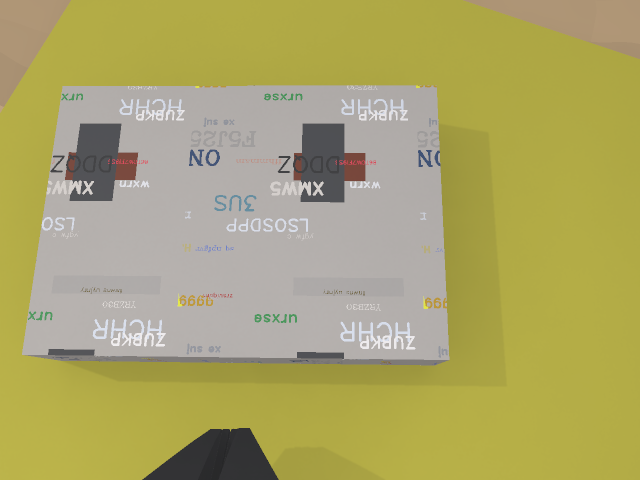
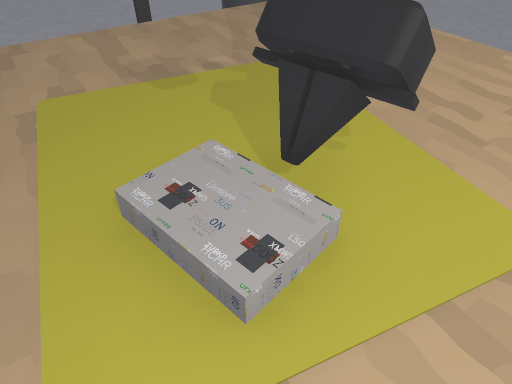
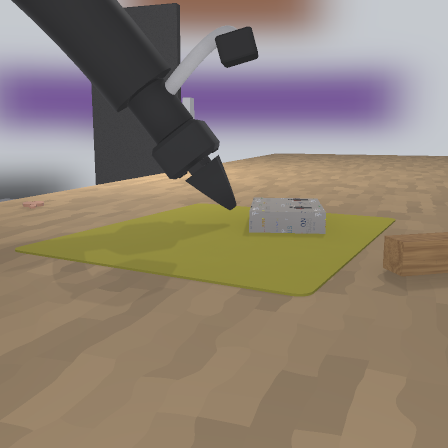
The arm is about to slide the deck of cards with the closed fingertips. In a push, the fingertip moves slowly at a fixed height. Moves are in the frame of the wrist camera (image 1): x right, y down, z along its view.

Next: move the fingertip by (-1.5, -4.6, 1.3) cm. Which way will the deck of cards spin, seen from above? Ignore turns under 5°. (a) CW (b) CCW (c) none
a

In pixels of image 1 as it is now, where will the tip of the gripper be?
(178, 232)

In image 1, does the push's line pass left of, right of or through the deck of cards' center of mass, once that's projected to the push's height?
Left of it
